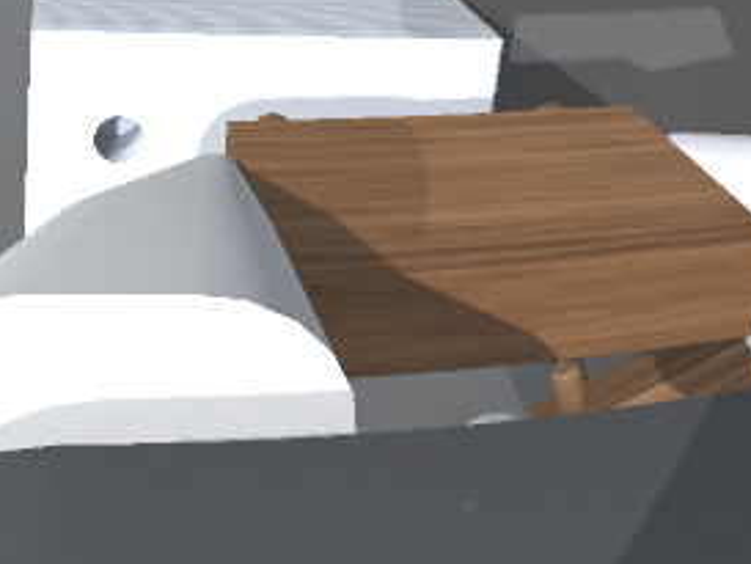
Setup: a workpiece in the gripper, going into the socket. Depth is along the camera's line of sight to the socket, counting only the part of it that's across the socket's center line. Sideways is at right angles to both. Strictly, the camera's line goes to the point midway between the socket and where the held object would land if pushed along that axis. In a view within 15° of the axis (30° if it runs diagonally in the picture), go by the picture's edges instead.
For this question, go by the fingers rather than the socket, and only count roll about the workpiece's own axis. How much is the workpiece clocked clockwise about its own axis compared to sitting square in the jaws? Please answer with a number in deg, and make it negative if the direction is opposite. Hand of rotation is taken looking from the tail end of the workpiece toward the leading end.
0
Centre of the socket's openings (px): (263,142)
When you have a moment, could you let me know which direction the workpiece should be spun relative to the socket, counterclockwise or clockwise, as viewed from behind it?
Clockwise
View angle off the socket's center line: 25°
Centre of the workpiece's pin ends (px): (412,127)
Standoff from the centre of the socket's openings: 3.1 mm
